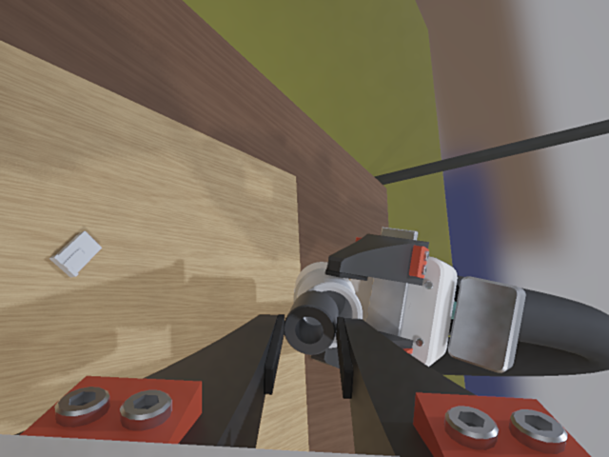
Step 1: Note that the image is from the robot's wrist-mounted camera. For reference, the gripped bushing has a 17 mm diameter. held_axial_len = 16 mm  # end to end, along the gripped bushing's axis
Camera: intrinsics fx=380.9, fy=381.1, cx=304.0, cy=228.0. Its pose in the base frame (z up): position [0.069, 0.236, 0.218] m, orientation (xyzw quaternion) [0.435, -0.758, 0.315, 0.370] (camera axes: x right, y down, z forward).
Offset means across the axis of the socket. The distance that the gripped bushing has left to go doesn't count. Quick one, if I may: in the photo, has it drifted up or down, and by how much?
Up, 4 mm

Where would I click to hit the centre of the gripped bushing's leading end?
[314, 313]

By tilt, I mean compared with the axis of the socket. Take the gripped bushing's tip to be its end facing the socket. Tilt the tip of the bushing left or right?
Left

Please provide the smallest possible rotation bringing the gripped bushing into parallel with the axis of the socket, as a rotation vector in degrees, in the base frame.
[10, -1, -3]

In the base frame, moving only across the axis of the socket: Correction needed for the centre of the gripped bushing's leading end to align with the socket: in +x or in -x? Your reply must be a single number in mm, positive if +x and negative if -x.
-6

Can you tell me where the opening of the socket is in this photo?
[329, 315]

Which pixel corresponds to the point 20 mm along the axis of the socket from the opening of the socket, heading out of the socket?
[333, 330]

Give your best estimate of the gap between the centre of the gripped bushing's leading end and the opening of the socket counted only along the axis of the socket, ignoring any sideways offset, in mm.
13 mm

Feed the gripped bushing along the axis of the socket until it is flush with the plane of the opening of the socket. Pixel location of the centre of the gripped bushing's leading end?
[313, 304]

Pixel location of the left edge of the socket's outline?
[305, 315]

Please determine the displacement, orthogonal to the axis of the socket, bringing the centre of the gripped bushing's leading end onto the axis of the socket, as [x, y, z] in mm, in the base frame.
[-5.9, -1.0, 4.3]

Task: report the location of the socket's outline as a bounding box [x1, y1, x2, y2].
[305, 291, 353, 339]

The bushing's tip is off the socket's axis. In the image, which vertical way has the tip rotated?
Up

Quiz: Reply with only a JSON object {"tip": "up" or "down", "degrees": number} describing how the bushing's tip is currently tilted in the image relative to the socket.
{"tip": "up", "degrees": 6}

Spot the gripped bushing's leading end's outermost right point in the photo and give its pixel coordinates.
[338, 314]

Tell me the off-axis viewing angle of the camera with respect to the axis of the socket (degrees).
16 degrees

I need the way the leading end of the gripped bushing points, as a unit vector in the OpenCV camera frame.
[0.15, -0.14, 0.98]

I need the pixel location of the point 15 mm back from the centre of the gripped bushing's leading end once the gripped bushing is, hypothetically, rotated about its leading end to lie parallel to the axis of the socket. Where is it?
[316, 325]
